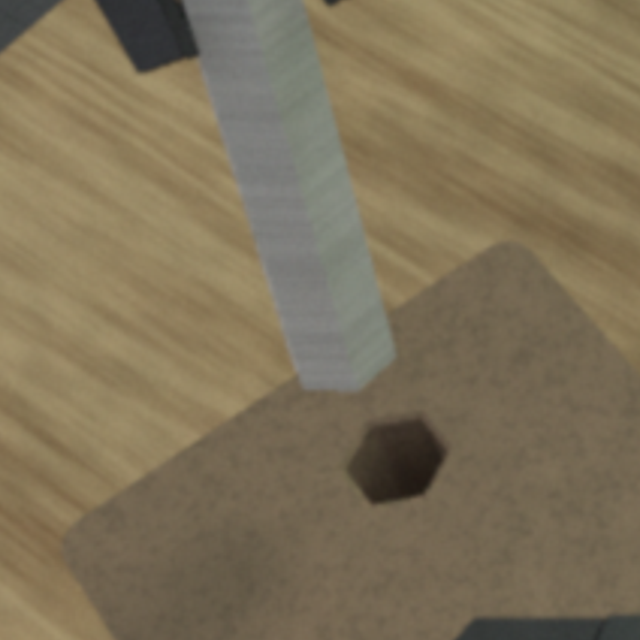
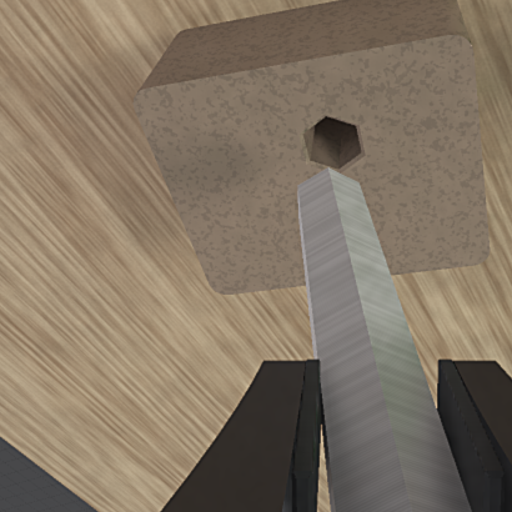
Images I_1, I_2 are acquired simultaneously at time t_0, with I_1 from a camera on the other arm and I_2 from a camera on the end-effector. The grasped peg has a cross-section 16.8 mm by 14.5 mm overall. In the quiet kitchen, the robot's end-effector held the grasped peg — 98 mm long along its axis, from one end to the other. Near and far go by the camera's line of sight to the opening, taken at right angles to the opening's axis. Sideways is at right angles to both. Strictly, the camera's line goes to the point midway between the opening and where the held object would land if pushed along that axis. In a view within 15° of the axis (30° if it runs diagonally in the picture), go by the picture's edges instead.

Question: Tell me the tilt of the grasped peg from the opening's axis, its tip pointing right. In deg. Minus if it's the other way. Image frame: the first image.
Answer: -9

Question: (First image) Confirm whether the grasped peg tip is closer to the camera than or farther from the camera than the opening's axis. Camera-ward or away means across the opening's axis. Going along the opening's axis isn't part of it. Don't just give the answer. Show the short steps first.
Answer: The first image: tip at (343, 355), opening at (395, 458)
The second image: tip at (328, 200), opening at (332, 145)
Let g be the gap along the axis, d the offset away from the first image's camera, and s the offset to the right in the first image
s ≈ 0.9 mm
In the first image it looks 18.0 mm out along the axis: 0.53 g + 0.85 d = 18.0
In the second image it looks 13.1 mm out along the axis: 0.5 g - 0.85 d - 0.16 s = 13.1
Solving: g = 30.3 mm, d = 2.3 mm
=> farther

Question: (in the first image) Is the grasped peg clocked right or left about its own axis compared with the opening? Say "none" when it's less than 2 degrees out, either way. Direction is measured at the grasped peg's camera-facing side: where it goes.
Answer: left

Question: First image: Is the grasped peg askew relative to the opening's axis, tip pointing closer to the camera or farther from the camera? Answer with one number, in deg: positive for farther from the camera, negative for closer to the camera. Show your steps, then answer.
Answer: If it were straight, the grasped peg would be seen about 35° from end-on
It's seen about 46° from end-on
Its tail end leans 46 - 35 = 11° farther from the camera, so its tip points closer to the camera
=> -11
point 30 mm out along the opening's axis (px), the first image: (344, 370)
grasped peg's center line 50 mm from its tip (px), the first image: (272, 108)
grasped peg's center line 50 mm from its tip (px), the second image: (355, 323)
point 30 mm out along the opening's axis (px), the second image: (325, 208)
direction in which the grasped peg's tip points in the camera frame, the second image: [-0.10, -0.43, 0.90]
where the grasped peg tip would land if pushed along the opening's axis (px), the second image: (334, 137)
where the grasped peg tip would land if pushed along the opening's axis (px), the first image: (394, 445)
